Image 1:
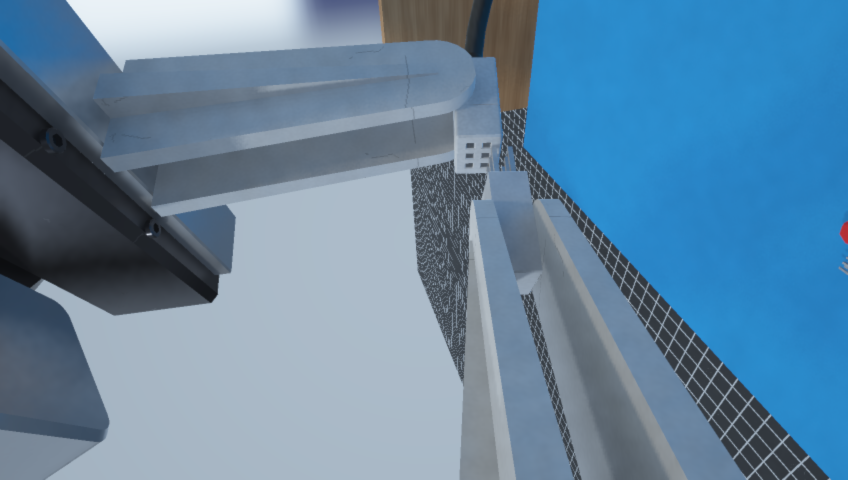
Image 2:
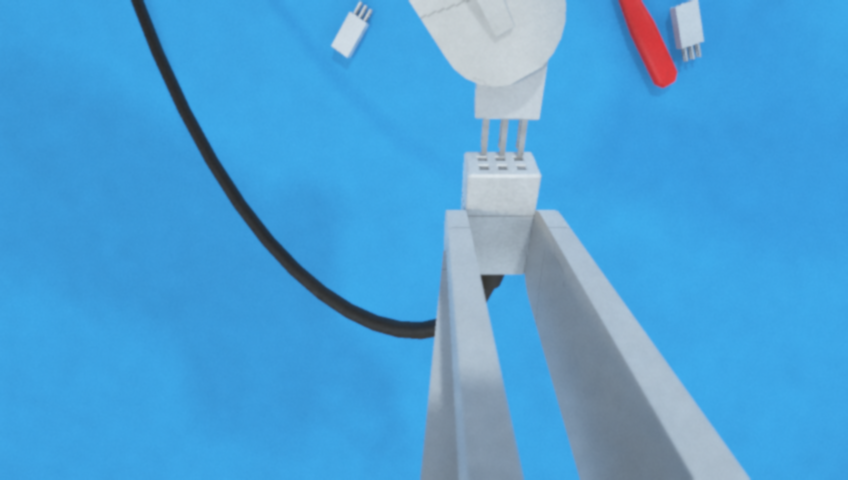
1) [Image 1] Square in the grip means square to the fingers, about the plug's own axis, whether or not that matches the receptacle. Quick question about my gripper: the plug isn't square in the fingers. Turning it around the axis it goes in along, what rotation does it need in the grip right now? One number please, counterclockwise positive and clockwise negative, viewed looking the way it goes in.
4°
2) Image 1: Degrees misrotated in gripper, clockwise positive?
+4°
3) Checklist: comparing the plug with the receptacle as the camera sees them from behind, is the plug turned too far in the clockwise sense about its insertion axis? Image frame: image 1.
Yes
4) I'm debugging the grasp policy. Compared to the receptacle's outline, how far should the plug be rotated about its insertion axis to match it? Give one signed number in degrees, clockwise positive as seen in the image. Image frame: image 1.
-4°
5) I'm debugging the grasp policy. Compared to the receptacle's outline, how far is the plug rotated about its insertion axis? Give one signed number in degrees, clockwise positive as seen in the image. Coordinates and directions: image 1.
4°
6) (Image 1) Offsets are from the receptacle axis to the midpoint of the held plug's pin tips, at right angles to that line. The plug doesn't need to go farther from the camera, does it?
No, it doesn't.
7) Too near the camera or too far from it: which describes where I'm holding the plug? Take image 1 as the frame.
Too far from it.
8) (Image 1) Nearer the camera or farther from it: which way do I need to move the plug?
Nearer the camera.
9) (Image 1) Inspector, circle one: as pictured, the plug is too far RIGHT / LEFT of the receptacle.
Right
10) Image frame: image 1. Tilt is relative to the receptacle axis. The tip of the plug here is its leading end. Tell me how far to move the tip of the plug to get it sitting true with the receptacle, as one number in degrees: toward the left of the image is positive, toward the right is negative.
-2°
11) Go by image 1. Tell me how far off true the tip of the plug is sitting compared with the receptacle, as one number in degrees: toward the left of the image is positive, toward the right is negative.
2°
